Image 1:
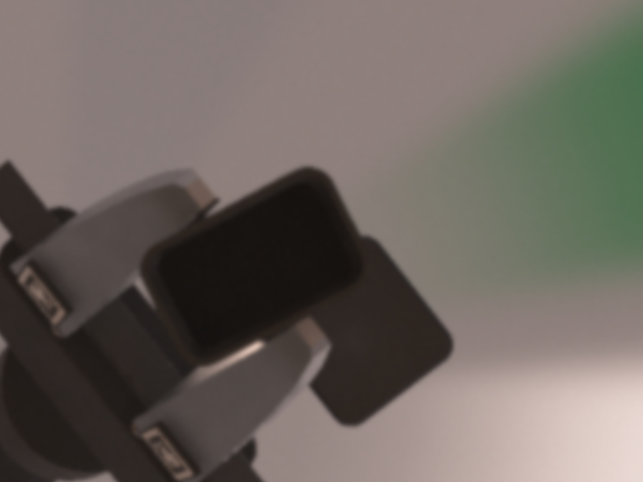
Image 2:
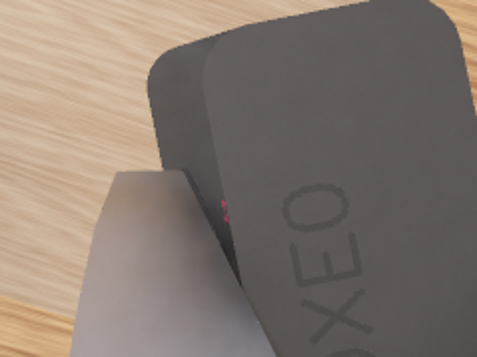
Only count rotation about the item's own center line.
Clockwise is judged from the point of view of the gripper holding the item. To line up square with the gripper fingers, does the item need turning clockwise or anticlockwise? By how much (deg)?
clockwise, 11°
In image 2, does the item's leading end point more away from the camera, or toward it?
away
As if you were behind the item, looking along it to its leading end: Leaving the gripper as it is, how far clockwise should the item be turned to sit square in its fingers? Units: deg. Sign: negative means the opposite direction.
+11
